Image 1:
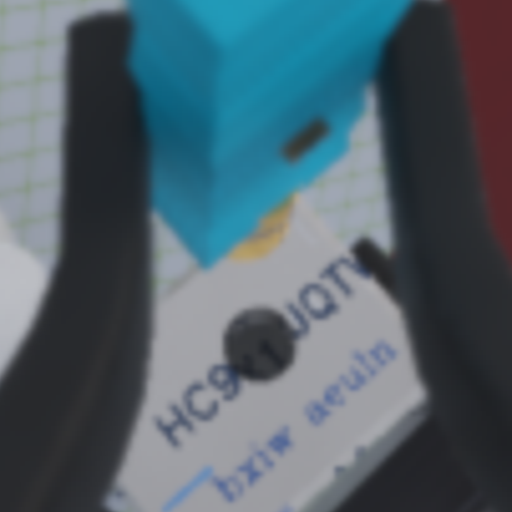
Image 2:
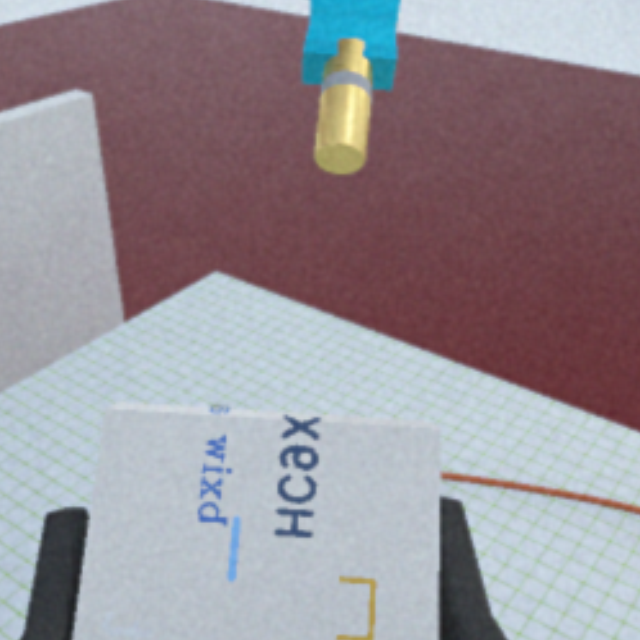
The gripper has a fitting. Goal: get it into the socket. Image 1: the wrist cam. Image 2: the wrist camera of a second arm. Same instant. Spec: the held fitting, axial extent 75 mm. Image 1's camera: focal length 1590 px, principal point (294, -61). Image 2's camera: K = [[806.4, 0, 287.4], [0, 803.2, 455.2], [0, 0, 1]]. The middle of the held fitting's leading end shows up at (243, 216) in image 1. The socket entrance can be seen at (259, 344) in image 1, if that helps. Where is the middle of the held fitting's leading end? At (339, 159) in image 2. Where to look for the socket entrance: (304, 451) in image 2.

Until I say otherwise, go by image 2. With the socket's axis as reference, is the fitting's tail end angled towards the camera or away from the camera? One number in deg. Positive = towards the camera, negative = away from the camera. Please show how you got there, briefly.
Leading end at (339, 159)
20 mm back along its center line: (350, 54)
If it were straight, that would be at (345, 56)
The difference has a component of 2.3 px towards the camera
At about 4.6 px/mm, that's 2.3 / 4.6 = 0.5 mm
Its tail end leans asin(0.5 / 20) = 1° that way, so its leading end points away from the camera
Answer: +1

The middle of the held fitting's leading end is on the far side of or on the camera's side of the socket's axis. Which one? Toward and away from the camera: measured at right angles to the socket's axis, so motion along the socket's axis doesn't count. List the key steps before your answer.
Leading end at (339, 159), socket at (304, 451)
Gap along the axis ≈ 50.3 mm
Pushed straight in, it lands at (322, 463)
Its miss has a component of 10.5 px away from the camera
Scale that way ≈ 2.02 px/mm
Offset = 10.5 / 2.02 = 5.2 mm
Answer: Far side

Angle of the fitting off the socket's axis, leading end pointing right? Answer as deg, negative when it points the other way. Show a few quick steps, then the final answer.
Leading end at (339, 159)
20 mm back along its center line: (350, 54)
If it were straight, that would be at (345, 56)
The difference has a component of 4.1 px right
At about 6.07 px/mm, that's 4.1 / 6.07 = 0.7 mm
Its tail end leans asin(0.7 / 20) = 2° that way, so its leading end points left
Answer: -2

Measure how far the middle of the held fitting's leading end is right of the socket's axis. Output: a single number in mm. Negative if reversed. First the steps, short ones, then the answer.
Leading end at (339, 159), socket at (304, 451)
Gap along the axis ≈ 50.3 mm
Pushed straight in, it lands at (322, 463)
Its miss has a component of 18.4 px right
Scale that way ≈ 7.26 px/mm
Offset = 18.4 / 7.26 = 2.5 mm
Answer: +2.5
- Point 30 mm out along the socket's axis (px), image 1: (259, 310)
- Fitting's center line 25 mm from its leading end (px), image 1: (253, 152)
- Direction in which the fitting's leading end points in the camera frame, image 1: [-0.06, 0.35, 0.93]
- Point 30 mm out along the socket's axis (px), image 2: (317, 254)
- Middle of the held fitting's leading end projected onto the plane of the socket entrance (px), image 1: (248, 296)

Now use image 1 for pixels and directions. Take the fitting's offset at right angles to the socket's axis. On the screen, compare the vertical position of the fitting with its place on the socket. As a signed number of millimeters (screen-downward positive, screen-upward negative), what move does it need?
+5.6 mm

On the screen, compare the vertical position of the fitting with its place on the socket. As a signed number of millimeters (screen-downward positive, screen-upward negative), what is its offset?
-5.6 mm
